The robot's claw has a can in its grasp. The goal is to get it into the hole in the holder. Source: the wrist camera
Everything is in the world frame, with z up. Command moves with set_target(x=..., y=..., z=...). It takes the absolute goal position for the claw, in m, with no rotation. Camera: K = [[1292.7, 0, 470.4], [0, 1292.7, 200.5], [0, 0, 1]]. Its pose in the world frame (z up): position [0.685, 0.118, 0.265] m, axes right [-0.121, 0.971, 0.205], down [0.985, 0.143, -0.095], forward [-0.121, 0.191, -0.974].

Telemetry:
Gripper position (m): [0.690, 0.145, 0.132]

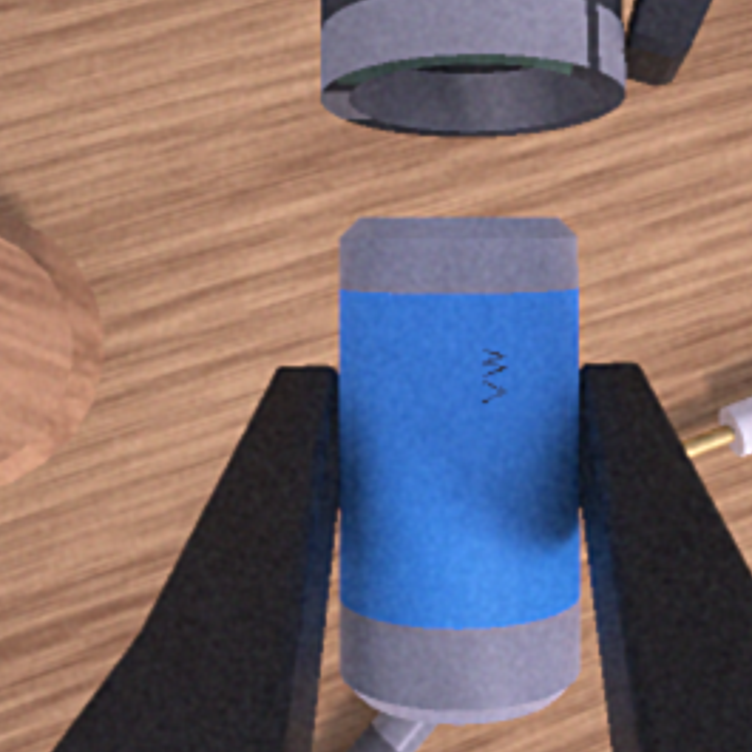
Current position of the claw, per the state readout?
[0.690, 0.145, 0.132]

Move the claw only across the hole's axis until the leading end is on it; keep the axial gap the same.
set_target(x=0.690, y=0.147, z=0.130)

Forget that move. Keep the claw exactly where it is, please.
set_target(x=0.690, y=0.145, z=0.132)
